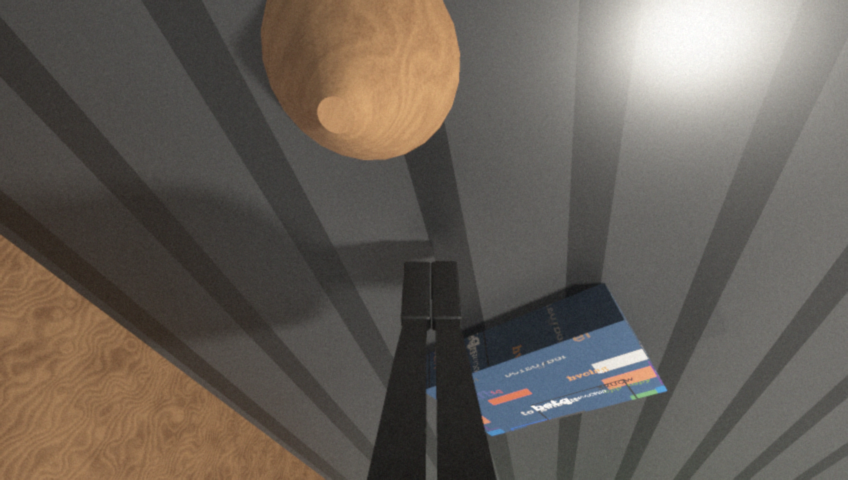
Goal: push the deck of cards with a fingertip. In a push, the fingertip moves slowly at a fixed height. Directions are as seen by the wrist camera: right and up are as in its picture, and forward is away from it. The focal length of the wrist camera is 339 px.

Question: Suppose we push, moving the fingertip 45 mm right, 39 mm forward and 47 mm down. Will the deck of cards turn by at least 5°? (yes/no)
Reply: no
